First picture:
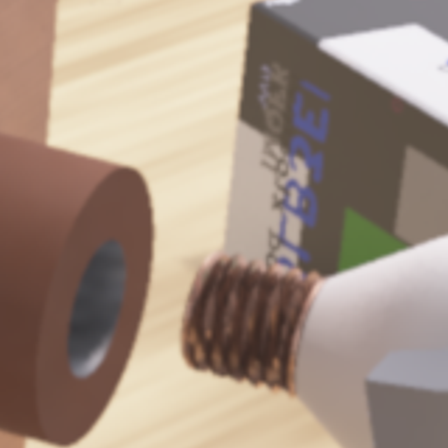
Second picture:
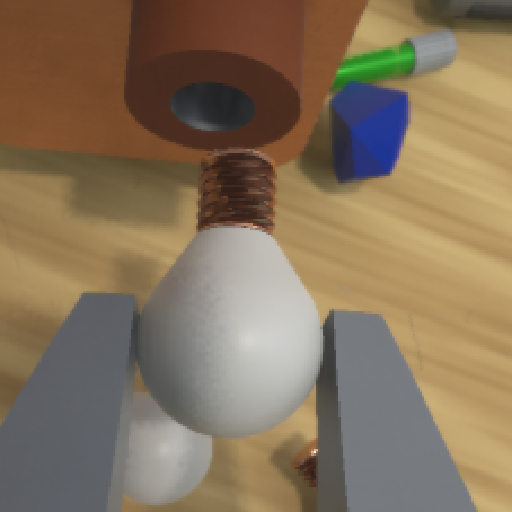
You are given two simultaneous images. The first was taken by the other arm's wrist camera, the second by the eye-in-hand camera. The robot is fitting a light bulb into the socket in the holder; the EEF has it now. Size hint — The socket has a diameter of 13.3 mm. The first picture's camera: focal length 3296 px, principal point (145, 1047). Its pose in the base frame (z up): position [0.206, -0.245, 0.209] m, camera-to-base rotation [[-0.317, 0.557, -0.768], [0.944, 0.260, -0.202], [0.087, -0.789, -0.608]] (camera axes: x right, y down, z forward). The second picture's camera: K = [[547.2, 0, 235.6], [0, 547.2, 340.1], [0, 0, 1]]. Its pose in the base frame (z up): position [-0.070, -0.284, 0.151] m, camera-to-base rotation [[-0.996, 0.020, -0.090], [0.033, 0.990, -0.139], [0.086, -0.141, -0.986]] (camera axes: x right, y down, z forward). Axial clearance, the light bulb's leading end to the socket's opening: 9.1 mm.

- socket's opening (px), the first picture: (96, 308)
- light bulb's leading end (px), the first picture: (202, 309)
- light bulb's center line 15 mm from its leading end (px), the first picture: (348, 348)
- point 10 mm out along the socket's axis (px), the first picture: (192, 334)
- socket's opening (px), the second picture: (213, 108)
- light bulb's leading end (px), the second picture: (238, 164)
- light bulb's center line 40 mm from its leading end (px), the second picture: (225, 431)
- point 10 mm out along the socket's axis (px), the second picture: (209, 169)
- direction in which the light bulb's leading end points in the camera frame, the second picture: [0.05, -0.99, 0.15]
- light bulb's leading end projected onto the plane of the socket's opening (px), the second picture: (242, 109)
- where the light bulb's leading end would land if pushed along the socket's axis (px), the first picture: (116, 285)

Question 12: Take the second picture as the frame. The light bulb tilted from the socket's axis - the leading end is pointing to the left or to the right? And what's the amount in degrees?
0°

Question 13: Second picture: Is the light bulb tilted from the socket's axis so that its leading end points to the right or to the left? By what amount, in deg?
0°

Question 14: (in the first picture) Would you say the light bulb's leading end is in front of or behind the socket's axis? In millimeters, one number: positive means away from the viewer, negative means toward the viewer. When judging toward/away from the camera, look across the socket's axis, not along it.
3.7
